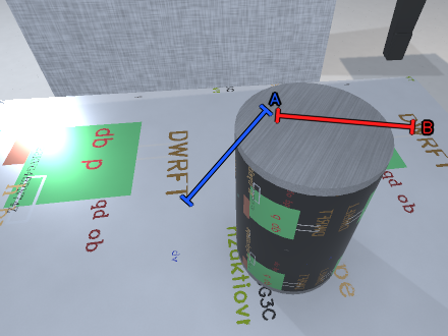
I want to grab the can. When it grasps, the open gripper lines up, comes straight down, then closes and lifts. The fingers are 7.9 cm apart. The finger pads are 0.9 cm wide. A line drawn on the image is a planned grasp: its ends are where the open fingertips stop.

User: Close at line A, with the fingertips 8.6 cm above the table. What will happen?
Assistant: It slips out as the fingers close.
